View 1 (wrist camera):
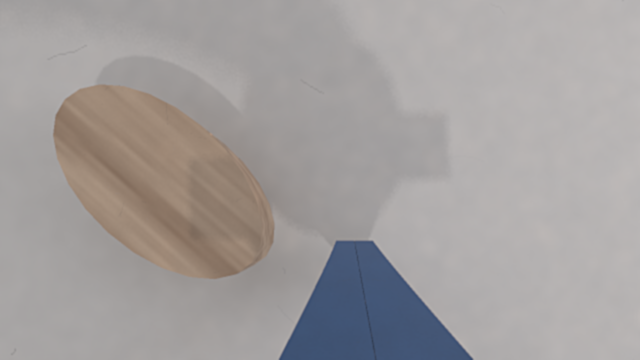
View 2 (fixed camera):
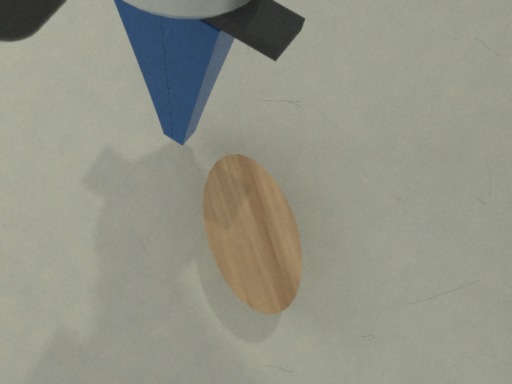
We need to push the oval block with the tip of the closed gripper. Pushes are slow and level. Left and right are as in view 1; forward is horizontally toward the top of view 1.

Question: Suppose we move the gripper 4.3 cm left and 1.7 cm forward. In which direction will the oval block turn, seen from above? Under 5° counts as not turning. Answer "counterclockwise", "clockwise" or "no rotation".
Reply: no rotation

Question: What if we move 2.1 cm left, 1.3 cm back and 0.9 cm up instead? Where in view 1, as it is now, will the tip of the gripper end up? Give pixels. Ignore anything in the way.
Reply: (300, 291)
